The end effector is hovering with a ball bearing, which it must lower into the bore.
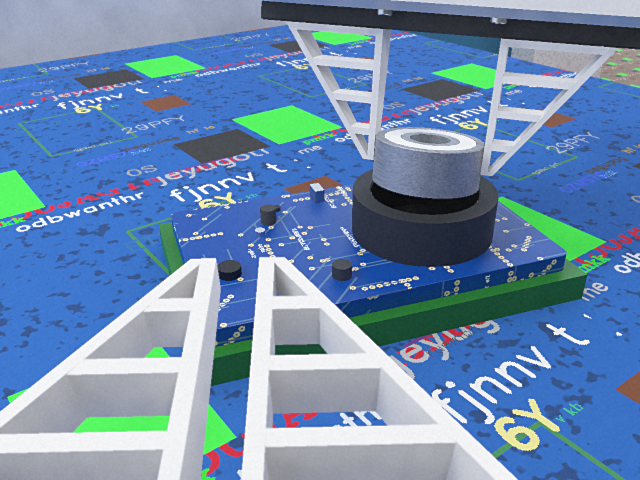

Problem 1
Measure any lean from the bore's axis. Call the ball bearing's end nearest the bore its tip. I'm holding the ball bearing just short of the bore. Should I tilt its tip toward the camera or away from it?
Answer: Away from the camera.

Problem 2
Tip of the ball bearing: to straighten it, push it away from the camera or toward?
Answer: Away

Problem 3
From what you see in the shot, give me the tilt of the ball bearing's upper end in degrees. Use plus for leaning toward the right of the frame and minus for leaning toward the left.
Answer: 2°
